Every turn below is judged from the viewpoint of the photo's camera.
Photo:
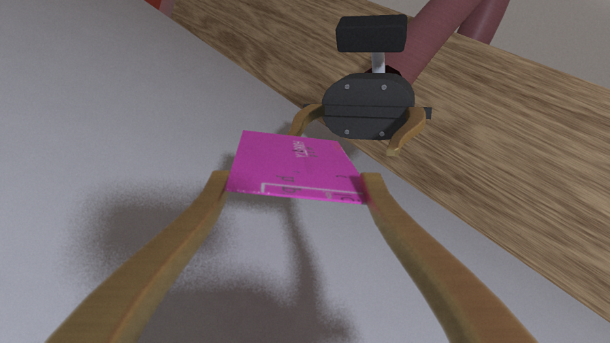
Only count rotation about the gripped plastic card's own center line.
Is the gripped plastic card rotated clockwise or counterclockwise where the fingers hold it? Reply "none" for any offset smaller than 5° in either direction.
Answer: clockwise

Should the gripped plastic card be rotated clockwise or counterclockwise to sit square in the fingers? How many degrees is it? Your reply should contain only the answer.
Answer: counterclockwise, 7°
